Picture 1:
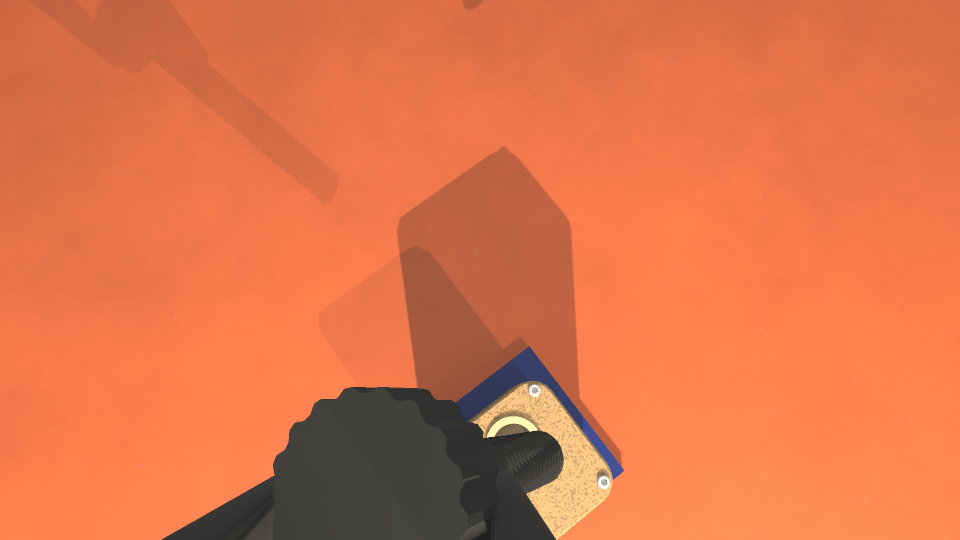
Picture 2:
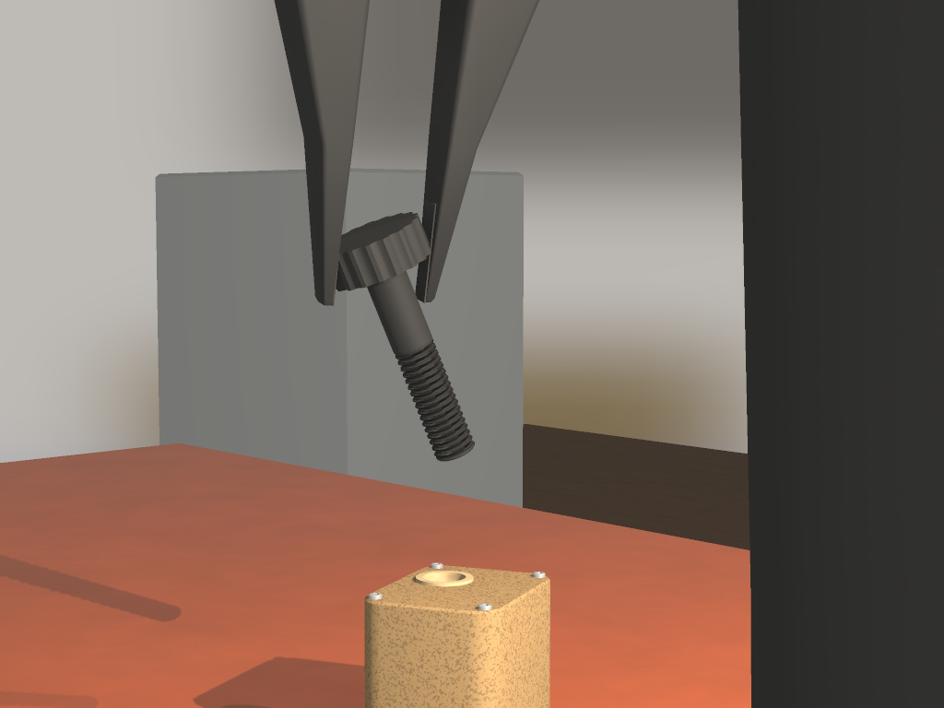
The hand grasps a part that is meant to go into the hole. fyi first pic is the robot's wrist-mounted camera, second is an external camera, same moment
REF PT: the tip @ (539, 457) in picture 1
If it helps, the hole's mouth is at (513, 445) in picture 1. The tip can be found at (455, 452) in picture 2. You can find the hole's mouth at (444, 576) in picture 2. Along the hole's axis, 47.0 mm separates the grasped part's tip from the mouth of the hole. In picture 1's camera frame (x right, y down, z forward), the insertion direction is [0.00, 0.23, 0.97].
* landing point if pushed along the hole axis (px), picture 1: (527, 444)
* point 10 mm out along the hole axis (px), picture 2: (444, 550)
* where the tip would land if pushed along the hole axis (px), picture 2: (455, 575)

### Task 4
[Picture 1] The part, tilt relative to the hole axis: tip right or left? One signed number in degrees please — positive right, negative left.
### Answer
24
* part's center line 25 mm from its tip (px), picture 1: (508, 466)
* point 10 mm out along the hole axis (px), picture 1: (515, 447)
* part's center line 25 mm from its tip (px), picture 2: (432, 393)
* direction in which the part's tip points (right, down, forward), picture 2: [0.35, 0.89, 0.29]
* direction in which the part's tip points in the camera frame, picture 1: [0.41, 0.21, 0.89]

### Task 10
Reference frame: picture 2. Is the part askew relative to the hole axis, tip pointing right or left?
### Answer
right

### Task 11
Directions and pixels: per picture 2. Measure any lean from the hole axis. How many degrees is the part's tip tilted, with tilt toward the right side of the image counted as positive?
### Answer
21°
